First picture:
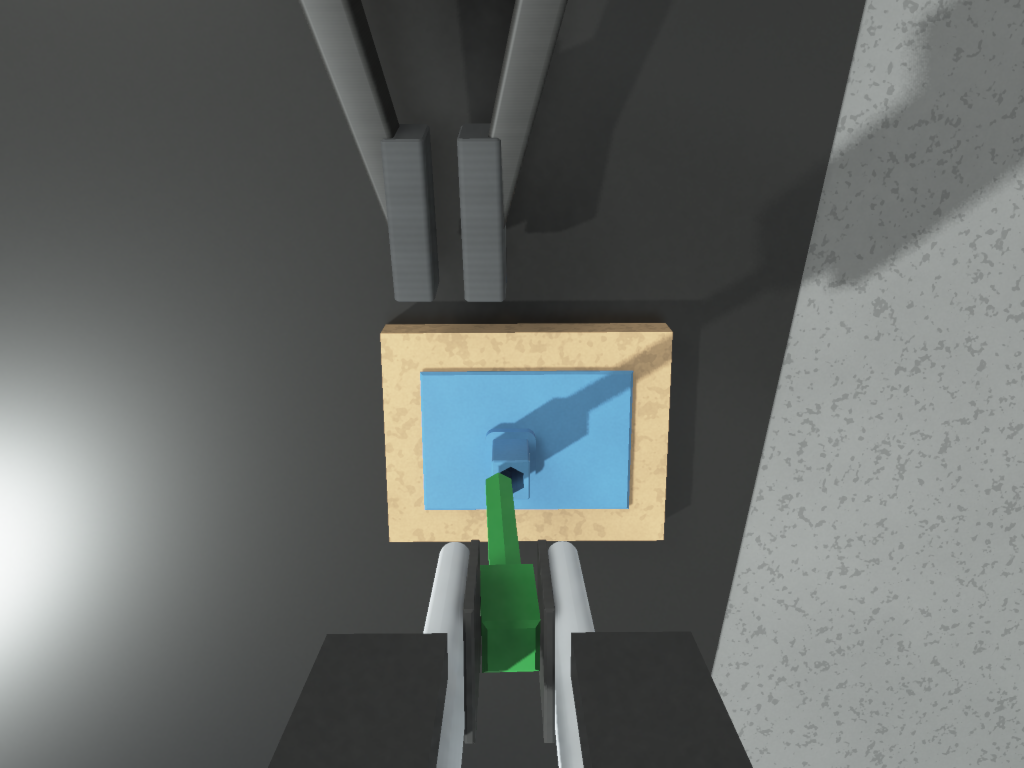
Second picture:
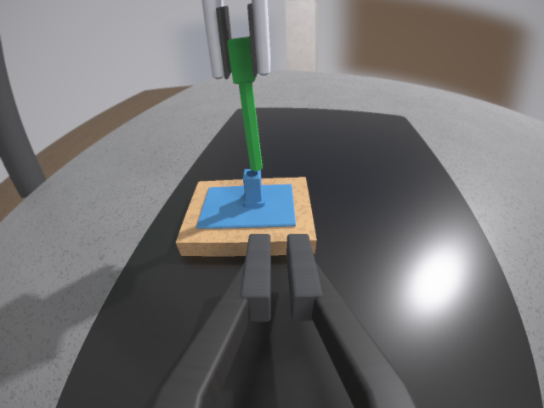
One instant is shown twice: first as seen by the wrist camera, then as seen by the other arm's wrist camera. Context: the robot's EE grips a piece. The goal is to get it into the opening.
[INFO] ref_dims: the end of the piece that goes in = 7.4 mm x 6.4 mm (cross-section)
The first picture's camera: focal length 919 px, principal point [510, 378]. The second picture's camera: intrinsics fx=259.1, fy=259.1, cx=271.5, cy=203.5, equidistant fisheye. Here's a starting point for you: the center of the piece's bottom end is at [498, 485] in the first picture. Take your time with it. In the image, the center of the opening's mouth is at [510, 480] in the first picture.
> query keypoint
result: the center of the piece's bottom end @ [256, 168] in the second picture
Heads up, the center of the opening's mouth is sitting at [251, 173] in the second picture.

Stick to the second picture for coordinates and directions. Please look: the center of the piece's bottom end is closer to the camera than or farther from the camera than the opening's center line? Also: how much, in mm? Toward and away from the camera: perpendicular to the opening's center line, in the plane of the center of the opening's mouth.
closer, 0.4 mm
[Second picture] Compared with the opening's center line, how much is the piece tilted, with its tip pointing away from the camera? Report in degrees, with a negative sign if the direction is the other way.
-1
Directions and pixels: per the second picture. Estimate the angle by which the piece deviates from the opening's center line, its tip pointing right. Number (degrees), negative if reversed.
+2
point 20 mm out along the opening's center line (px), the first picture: [511, 512]
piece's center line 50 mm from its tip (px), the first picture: [506, 585]
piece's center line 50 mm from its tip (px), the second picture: [245, 81]
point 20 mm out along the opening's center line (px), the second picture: [248, 142]
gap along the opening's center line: 3.3 mm
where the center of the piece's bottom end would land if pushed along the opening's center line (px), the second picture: [257, 173]
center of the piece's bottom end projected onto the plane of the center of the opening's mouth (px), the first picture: [498, 480]
